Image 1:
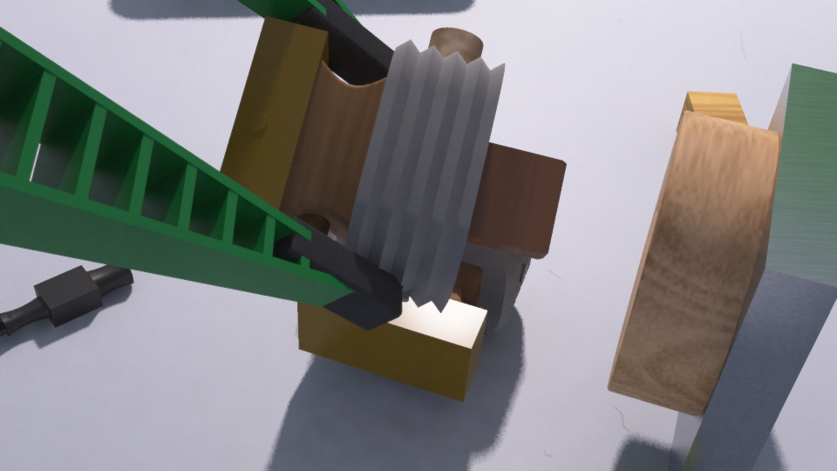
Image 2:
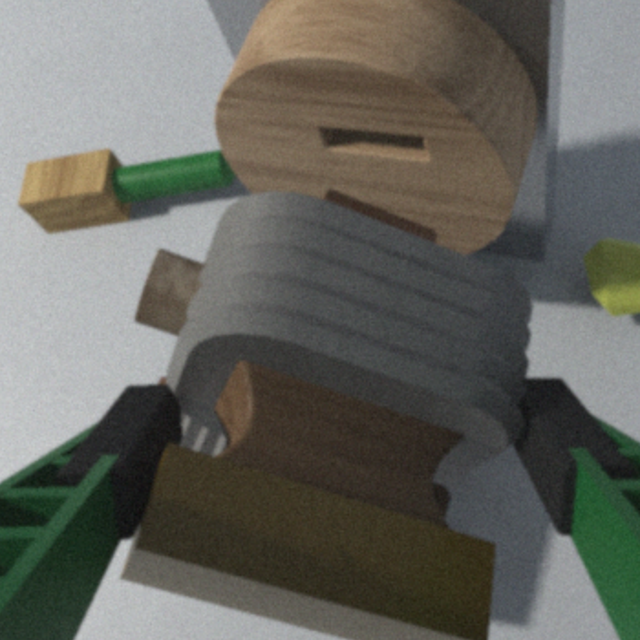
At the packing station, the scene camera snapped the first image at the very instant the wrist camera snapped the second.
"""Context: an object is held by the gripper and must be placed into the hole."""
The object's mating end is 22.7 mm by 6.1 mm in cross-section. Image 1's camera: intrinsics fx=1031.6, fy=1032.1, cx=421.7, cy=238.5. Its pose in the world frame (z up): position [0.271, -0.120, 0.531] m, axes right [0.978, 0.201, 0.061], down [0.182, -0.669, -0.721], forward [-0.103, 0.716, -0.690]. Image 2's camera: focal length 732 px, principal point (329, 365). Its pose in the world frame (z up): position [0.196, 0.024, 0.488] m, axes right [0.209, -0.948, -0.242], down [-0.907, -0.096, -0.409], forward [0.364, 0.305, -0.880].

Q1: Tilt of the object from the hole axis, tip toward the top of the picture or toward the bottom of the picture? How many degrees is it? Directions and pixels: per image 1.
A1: 1 deg up
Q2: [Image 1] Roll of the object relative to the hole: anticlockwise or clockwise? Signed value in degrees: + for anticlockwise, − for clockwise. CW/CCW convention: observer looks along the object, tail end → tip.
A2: -32
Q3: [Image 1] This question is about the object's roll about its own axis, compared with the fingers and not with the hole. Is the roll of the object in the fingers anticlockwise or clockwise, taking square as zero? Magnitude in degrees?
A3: 21 deg clockwise
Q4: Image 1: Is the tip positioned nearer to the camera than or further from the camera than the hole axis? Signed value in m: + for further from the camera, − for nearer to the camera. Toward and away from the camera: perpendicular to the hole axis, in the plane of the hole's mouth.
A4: -0.011
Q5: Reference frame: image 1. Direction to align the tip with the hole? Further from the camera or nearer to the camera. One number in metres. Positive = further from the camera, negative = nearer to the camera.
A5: 0.011
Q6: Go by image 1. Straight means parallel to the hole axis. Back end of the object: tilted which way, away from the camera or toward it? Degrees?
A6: Toward the camera, 12°
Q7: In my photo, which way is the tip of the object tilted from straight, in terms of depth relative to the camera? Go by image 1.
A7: Away from the camera
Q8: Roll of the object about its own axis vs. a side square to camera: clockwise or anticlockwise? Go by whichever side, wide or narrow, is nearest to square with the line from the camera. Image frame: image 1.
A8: anticlockwise
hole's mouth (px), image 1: (651, 230)
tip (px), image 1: (555, 211)
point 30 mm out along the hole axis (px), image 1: (529, 197)
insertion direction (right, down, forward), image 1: [0.95, 0.26, -0.19]
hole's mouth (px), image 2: (372, 144)
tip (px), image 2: (377, 218)
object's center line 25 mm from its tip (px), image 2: (354, 326)
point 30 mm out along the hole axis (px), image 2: (327, 262)
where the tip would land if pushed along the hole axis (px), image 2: (410, 127)
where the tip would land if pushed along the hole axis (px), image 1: (651, 236)
